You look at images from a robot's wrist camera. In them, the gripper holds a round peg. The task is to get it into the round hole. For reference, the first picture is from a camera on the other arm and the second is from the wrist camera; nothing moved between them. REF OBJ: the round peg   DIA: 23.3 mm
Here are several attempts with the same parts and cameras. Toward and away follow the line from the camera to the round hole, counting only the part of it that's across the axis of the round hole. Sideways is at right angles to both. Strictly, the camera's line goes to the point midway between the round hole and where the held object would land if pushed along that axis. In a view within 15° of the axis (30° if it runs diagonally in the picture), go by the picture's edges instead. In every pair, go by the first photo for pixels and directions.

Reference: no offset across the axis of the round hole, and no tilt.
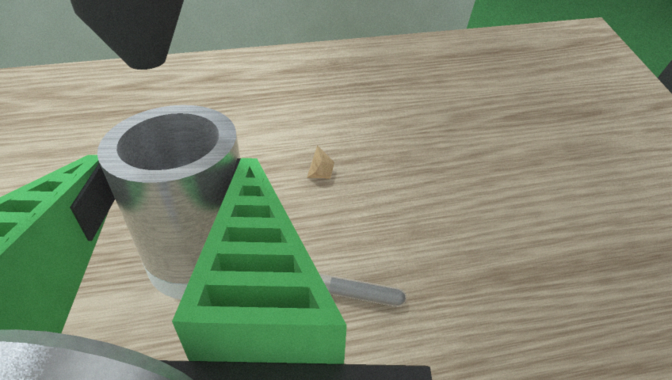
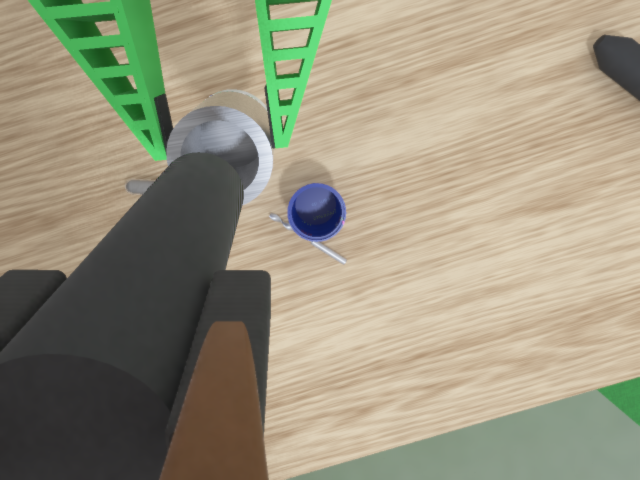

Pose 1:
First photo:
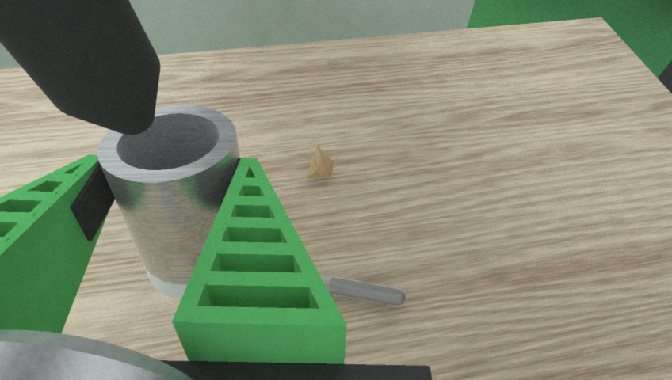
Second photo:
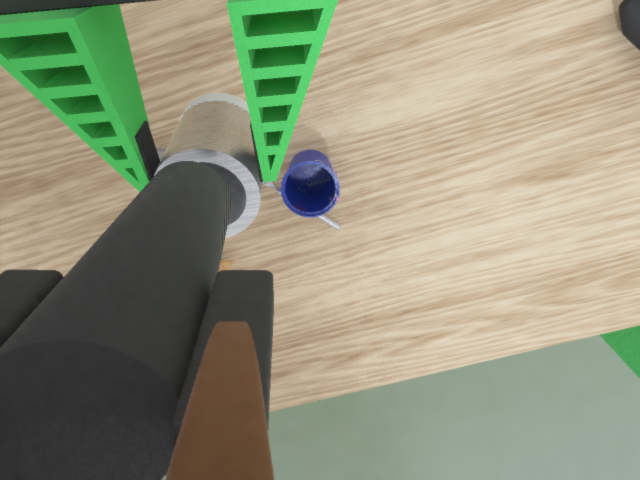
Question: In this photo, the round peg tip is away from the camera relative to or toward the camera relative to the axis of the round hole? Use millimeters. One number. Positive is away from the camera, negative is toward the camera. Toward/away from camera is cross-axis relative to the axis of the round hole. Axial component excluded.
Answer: -10.1

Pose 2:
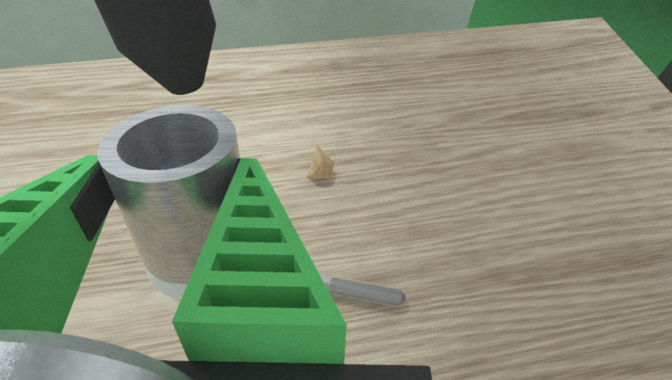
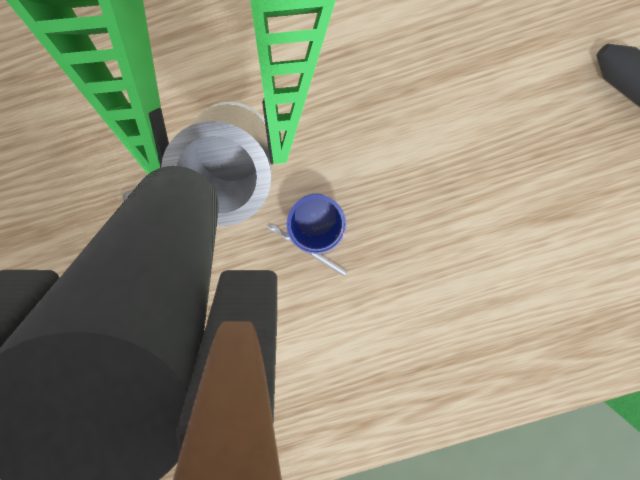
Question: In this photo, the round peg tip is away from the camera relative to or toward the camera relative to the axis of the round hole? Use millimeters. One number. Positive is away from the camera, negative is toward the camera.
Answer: -3.3
